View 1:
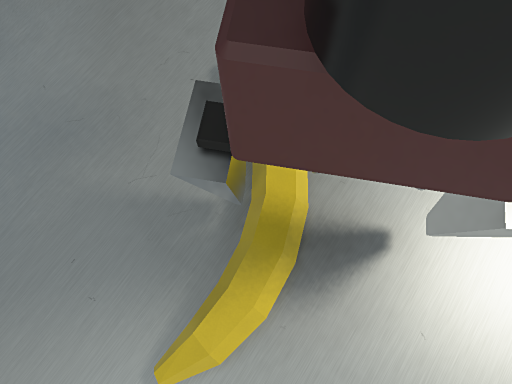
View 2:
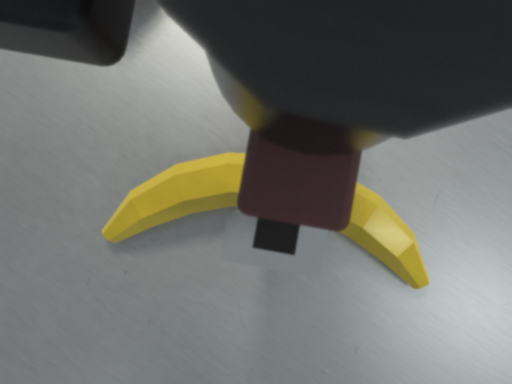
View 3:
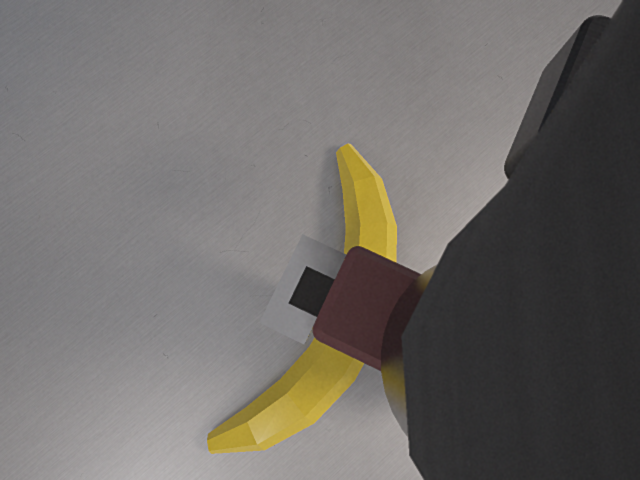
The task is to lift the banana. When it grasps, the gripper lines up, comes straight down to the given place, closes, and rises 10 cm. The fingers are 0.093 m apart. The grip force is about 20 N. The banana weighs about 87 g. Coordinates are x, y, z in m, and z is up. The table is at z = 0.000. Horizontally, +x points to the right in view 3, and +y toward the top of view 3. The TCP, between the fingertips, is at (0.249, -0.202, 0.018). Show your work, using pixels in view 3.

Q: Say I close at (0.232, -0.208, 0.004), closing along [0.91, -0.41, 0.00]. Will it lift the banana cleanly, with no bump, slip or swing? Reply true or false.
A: Open fingertips: (293, 317) and (447, 388)
Their height above the table: 0.004 m
Way in: clear.
The fingers overlap it by 0.022 m from their tips.
Width at the pads: 0.030 m
Once gripped, the pads press on it head-on.
Weight: about 87 g
Center of mass: (337, 312), 0.016 m horizontally from the middle of where it's gripped
The pads can hold that.
Answer: true
